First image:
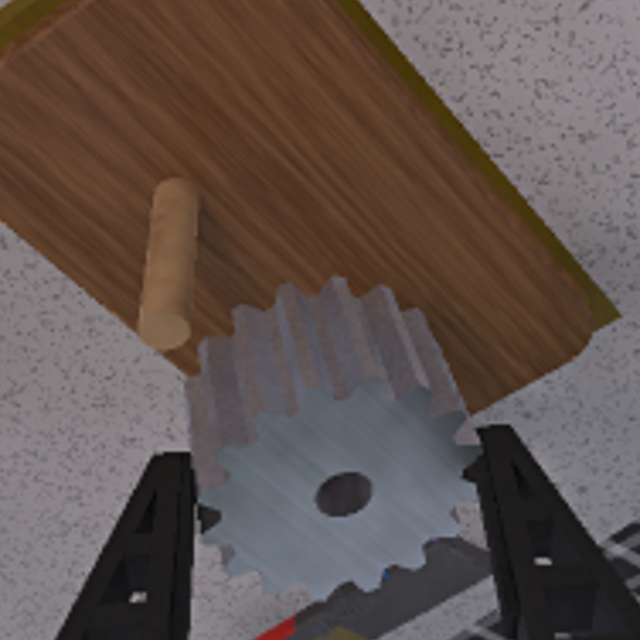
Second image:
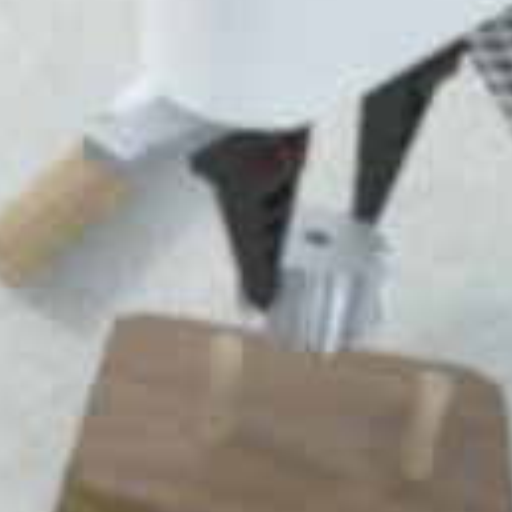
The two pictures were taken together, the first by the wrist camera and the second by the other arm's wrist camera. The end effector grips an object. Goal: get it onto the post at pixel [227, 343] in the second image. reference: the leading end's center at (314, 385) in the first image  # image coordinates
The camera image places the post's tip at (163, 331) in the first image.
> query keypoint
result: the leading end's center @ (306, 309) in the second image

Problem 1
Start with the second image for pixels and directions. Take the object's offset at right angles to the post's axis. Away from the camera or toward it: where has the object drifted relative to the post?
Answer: Away from it
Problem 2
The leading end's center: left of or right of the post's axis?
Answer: Right
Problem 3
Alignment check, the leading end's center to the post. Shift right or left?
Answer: Left
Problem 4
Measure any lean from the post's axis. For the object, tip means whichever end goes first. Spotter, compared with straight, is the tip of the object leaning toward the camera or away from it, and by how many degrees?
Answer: Toward the camera, 9.8°
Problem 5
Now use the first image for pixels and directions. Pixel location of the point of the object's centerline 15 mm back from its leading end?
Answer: (338, 473)
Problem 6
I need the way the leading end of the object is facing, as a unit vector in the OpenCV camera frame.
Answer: [-0.21, -0.44, 0.87]
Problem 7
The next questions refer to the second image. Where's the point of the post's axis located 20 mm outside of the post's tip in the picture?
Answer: (234, 272)
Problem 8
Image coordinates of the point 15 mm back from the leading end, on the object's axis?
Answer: (314, 250)
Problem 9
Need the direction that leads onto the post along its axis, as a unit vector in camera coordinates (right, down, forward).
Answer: [-0.04, 0.88, 0.48]
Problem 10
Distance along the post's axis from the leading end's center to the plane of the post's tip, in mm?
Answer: 3.6 mm
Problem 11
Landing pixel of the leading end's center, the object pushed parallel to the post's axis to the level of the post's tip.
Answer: (304, 322)
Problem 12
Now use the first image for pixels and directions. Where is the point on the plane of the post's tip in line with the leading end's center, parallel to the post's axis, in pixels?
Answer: (313, 363)
